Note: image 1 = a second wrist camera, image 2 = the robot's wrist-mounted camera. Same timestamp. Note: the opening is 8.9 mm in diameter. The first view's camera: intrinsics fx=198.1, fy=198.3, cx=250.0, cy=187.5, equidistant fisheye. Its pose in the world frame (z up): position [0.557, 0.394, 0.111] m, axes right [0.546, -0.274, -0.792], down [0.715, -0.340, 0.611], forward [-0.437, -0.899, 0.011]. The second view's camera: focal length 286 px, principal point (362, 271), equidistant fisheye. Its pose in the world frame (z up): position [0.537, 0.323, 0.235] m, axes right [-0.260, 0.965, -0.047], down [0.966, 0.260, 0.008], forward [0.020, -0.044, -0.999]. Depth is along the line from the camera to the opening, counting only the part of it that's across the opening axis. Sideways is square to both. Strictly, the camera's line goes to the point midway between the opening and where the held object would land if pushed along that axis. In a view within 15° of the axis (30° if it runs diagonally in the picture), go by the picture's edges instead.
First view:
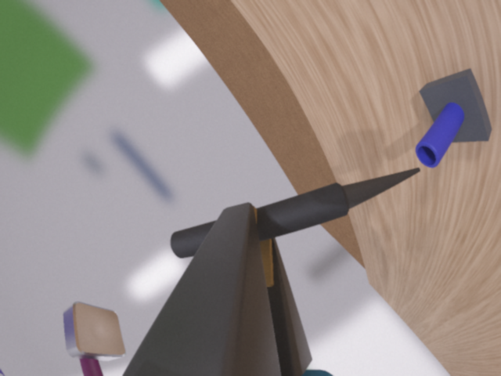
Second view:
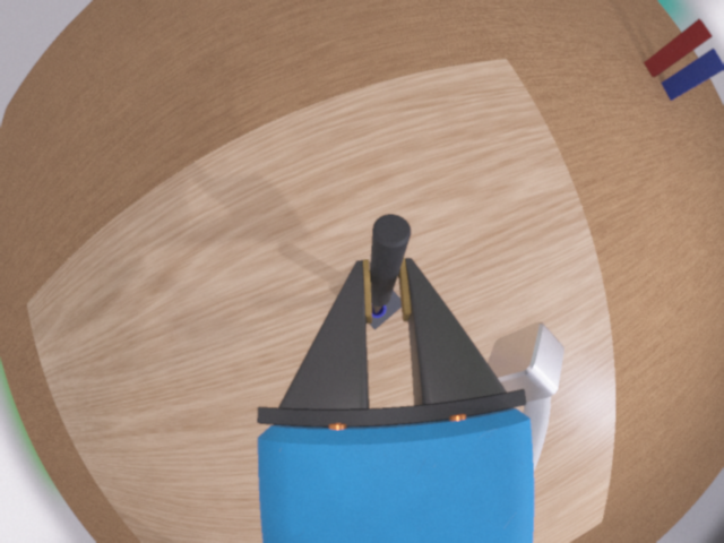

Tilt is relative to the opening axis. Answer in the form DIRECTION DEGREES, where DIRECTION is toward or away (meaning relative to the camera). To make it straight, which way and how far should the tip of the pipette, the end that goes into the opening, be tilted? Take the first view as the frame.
away 2

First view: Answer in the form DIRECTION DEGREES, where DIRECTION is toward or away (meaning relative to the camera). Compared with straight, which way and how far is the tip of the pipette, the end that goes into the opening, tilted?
toward 2

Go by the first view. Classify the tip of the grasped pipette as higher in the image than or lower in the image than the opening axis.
Lower

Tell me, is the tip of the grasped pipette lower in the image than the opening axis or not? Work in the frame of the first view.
Yes

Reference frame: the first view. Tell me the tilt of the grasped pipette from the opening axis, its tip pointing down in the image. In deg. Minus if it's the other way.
23

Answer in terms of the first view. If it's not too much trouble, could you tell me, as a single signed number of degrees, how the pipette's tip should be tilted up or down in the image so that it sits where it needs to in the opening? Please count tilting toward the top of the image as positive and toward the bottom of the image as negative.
+23°
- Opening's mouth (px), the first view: (426, 155)
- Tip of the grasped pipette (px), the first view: (419, 169)
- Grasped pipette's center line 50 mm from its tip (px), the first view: (296, 213)
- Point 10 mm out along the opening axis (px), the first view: (415, 170)
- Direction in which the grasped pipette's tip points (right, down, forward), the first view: [0.92, -0.31, -0.23]
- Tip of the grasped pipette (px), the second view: (376, 311)
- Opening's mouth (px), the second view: (376, 308)
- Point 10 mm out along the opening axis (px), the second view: (377, 311)
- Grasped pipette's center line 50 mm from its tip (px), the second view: (381, 285)
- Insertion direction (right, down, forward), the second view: [0.05, -0.01, 1.00]
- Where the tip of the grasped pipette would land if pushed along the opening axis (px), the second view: (376, 310)
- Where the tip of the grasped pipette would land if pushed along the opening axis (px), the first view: (427, 157)
